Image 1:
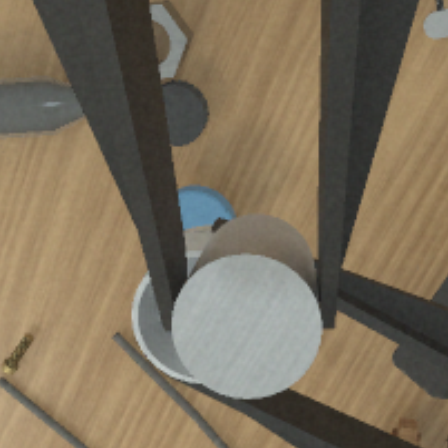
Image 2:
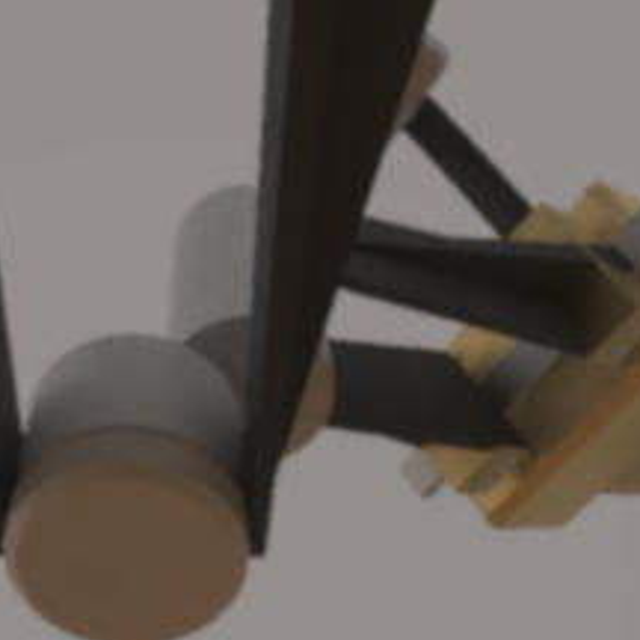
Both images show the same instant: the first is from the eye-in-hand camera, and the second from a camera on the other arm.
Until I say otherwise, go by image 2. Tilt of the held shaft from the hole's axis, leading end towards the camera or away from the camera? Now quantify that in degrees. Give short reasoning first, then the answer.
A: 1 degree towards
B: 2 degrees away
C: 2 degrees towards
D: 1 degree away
Leading end at (247, 394)
50 mm back along its center line: (244, 265)
If it were straight, that would be at (239, 256)
The difference has a component of 8.4 px away from the camera
At about 4.66 px/mm, that's 8.4 / 4.66 = 1.8 mm
Its back end leans asin(1.8 / 50) = 2° that way, so its leading end points towards the camera
=> C

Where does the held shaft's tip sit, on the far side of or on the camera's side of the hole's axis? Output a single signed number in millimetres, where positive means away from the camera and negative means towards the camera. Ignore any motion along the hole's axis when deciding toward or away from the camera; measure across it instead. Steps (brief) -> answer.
Image 2: leading end at (247, 394), hole at (135, 427)
Image 1: leading end at (257, 271), hole at (201, 319)
Let g be the gap along the axis, d the offset away from image 2's camera, and s the offset to the right in image 2
s ≈ 18.9 mm
In image 2 it looks 6.8 mm out along the axis: 0.57 g - 0.82 d + 0.07 s = 6.8
In image 1 it looks 10.3 mm across the axis (right is positive): -0.96 d + 0.27 s = 10.3
Solving: g = 1.8 mm, d = -5.4 mm
=> -5.4

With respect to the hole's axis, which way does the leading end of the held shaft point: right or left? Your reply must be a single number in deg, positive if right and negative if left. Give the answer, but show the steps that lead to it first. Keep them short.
Leading end at (247, 394)
50 mm back along its center line: (244, 265)
If it were straight, that would be at (239, 256)
The difference has a component of 5.5 px right
At about 4.99 px/mm, that's 5.5 / 4.99 = 1.1 mm
Its back end leans asin(1.1 / 50) = 1° that way, so its leading end points left
=> -1
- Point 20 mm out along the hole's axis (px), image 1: (194, 343)
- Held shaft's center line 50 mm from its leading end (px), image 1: (247, 321)
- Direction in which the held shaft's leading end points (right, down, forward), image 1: [0.00, -0.31, 0.95]
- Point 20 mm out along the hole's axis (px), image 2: (139, 364)
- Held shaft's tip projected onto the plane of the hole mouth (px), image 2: (248, 400)
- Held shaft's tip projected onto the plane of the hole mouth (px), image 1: (257, 269)
